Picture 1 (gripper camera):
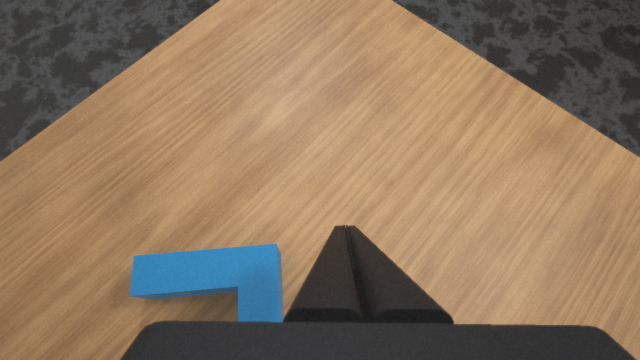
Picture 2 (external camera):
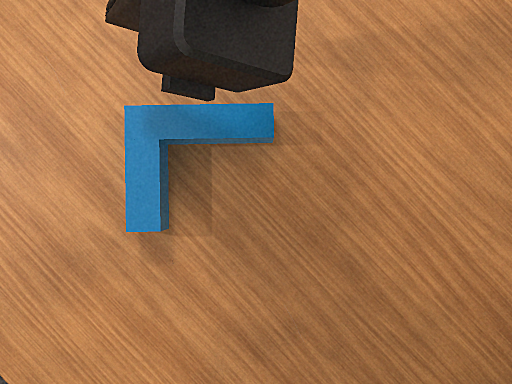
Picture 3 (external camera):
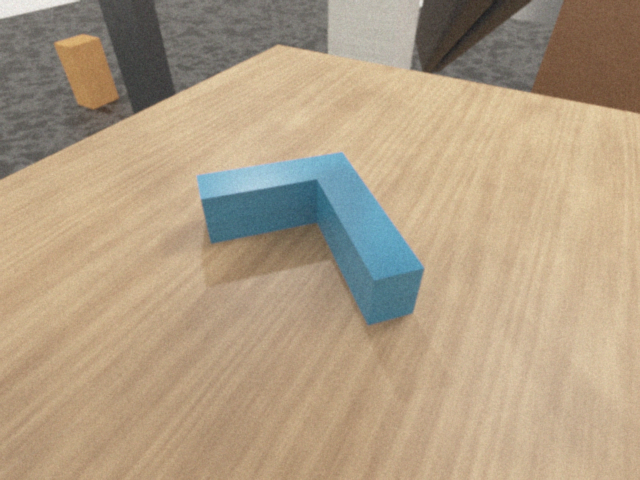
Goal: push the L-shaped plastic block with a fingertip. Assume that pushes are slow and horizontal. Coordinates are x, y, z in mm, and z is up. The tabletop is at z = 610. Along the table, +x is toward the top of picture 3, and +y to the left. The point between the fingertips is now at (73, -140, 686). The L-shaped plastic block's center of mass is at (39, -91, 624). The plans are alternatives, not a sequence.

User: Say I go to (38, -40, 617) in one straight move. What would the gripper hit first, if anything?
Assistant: The L-shaped plastic block

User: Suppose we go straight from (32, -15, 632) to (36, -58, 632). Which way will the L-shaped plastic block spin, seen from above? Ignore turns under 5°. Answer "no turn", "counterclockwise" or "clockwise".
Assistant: no turn

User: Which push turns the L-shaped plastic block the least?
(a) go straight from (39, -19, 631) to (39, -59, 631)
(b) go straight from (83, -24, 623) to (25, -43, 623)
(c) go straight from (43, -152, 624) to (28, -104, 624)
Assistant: (a)
